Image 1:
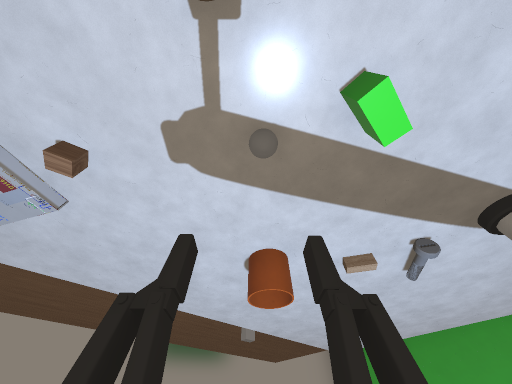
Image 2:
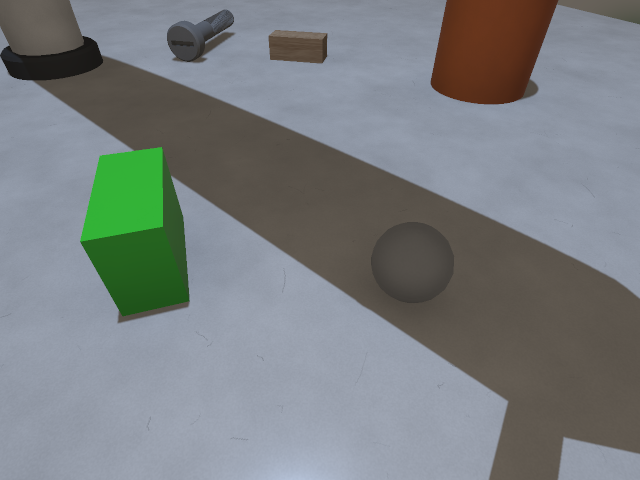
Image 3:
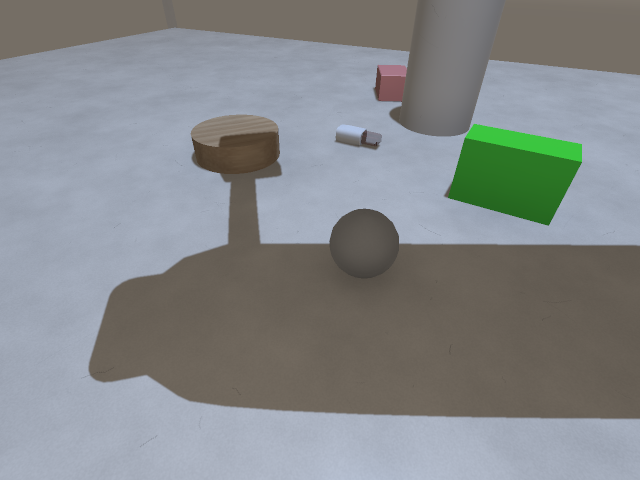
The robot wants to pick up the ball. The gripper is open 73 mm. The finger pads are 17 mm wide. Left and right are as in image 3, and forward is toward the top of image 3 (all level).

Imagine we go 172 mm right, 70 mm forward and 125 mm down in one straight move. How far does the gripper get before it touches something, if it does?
About 205 mm
